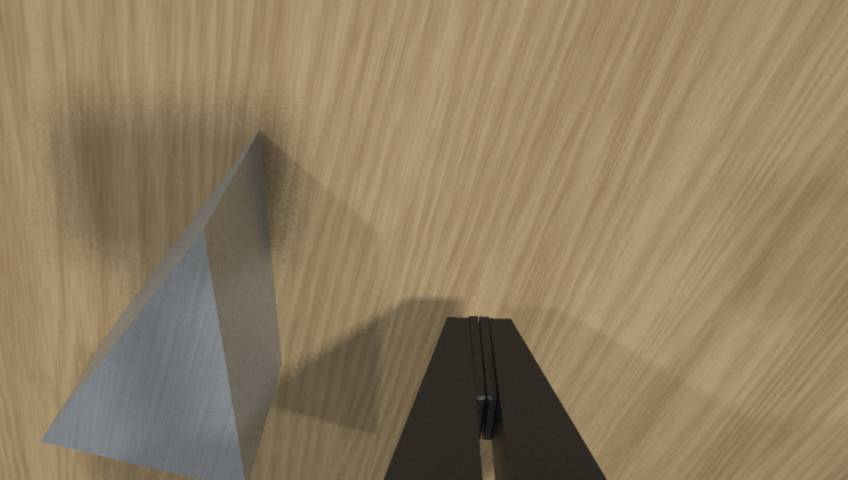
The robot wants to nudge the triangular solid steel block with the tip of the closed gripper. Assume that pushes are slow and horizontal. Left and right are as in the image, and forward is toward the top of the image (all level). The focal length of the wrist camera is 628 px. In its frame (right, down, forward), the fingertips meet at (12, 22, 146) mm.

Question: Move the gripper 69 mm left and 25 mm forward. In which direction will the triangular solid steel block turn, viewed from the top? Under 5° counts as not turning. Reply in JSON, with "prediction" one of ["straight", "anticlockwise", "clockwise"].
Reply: {"prediction": "anticlockwise"}

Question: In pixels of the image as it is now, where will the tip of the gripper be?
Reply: (154, 244)

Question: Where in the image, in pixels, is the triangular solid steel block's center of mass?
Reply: (193, 334)

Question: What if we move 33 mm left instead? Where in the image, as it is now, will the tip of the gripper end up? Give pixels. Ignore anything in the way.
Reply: (334, 335)

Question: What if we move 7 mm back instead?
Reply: (475, 358)

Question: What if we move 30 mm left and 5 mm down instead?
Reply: (350, 319)
